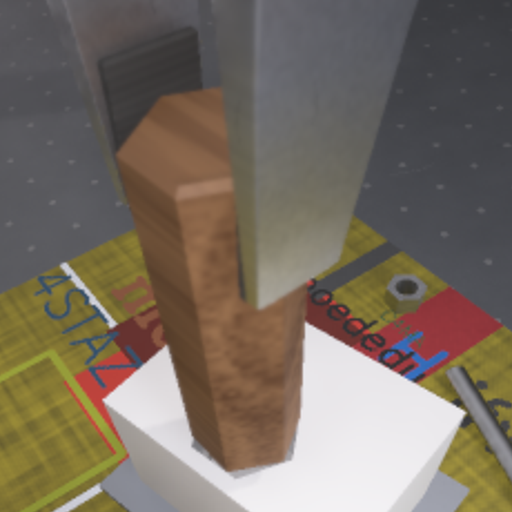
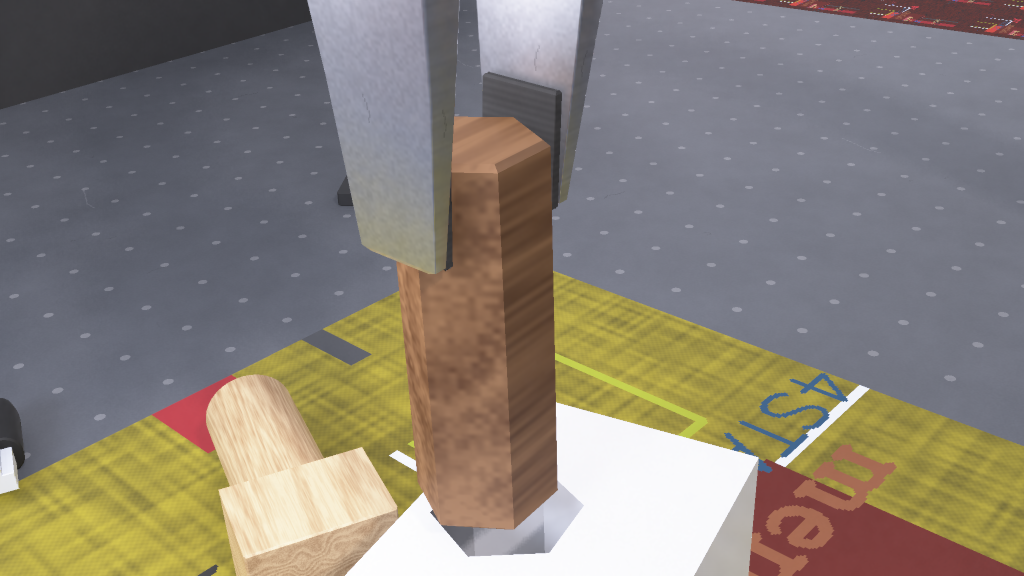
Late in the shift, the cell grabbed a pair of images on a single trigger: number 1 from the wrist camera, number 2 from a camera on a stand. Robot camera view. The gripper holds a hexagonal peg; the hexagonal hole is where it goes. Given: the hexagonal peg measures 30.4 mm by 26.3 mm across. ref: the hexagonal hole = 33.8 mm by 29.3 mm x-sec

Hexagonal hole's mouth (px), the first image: [246, 428]
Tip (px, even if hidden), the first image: [246, 428]
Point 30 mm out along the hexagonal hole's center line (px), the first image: [239, 360]
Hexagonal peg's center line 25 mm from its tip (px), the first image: [240, 370]
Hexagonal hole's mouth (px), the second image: [507, 508]
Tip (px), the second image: [487, 490]
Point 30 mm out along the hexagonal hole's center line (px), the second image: [501, 394]
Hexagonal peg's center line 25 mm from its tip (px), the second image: [481, 393]
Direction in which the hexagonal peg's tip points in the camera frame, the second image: [0.04, 0.88, 0.47]
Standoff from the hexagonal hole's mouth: 6.2 mm
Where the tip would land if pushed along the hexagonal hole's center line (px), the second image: [488, 513]
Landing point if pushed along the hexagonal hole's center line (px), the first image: [248, 440]

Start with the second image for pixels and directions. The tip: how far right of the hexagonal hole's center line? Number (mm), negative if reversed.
-4.0

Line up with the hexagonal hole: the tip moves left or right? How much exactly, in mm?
4.0 mm right

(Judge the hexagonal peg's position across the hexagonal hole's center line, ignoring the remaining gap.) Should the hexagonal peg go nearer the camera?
No

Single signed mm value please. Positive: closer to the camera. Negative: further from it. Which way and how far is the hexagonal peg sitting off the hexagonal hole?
1.1

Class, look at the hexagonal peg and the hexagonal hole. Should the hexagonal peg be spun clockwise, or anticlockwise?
anticlockwise

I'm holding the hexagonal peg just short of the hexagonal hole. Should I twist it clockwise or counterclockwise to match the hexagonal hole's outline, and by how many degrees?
Counterclockwise, 9 degrees.

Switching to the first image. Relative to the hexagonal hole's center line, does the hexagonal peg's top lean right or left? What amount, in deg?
0°
